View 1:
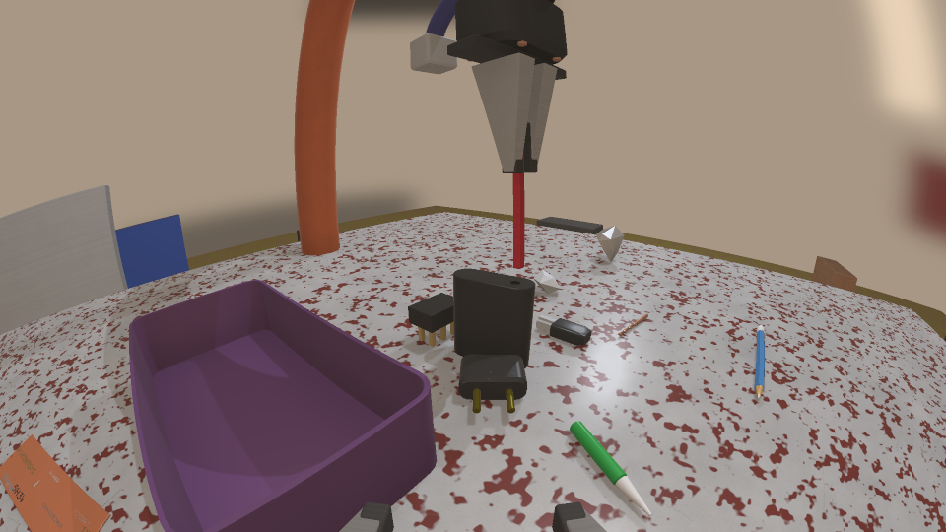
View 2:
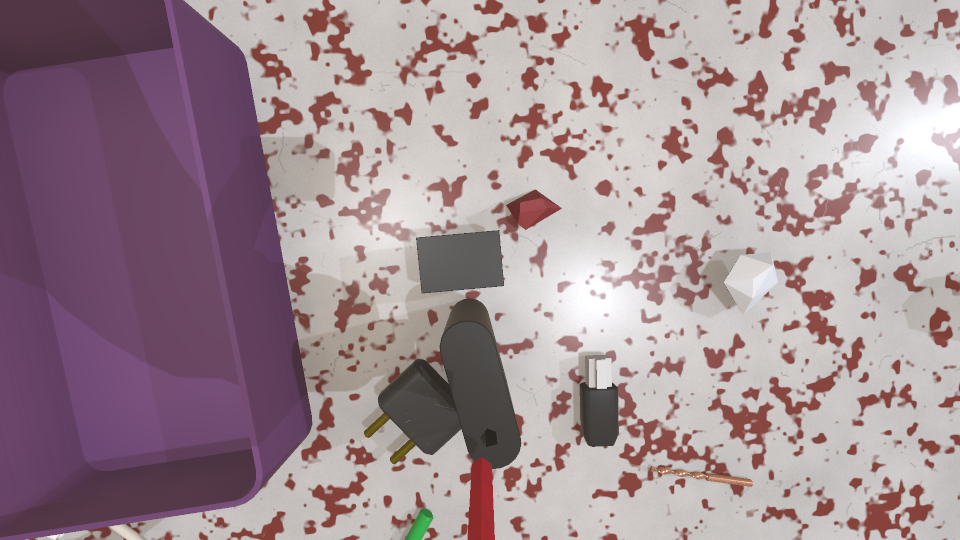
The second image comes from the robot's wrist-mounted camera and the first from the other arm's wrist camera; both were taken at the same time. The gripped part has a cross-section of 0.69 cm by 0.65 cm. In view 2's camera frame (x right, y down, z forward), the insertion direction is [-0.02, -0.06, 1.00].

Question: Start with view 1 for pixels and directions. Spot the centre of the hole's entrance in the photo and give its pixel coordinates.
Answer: [515, 282]
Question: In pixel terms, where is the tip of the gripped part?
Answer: [518, 267]
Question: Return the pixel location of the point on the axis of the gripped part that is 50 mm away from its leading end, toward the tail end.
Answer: [518, 185]
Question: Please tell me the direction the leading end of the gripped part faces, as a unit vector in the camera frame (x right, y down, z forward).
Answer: [0.04, 0.95, 0.31]
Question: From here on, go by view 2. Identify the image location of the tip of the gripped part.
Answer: [481, 466]
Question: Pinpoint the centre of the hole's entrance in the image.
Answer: [489, 438]
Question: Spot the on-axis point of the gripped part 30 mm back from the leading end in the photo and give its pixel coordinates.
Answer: [481, 526]
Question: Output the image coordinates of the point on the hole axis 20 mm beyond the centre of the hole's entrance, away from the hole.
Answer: [492, 468]
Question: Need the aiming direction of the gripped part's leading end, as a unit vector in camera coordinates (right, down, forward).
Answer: [0.01, -0.03, 1.00]
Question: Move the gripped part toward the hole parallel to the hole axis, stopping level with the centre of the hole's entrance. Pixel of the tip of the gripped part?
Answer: [481, 448]
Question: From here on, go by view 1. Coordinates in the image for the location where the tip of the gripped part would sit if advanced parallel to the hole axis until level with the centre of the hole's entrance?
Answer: [517, 285]
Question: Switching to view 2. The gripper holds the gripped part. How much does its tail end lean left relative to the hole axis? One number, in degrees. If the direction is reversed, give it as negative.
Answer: 1
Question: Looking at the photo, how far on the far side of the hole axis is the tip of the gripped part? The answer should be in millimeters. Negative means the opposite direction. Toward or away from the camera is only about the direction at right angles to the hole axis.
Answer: 3.9
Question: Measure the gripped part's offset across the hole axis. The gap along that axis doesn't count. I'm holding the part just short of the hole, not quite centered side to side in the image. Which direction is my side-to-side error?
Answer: Leftward.
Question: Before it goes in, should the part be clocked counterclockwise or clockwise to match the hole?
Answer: counterclockwise
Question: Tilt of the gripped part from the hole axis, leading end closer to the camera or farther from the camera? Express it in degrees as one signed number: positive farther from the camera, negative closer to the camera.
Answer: 2
